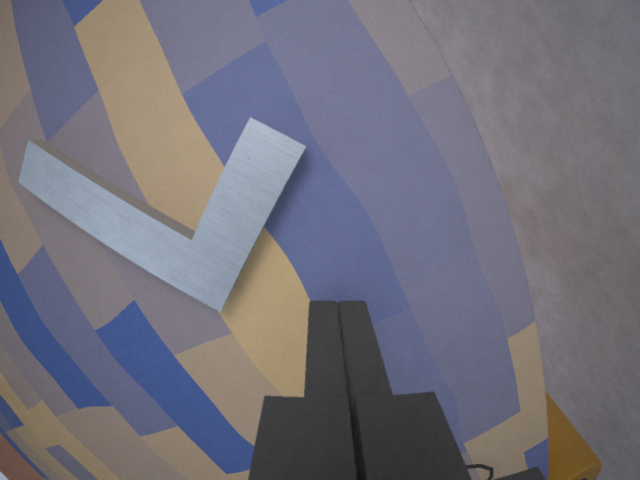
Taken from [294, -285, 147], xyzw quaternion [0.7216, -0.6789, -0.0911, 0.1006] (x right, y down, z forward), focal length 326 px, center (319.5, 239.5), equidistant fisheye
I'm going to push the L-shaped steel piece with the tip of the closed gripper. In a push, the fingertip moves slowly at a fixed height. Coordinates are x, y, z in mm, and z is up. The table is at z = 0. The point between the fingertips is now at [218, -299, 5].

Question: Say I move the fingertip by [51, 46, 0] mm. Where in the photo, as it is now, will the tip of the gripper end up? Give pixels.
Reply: [243, 204]

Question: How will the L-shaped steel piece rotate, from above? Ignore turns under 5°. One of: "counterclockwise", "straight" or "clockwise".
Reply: counterclockwise
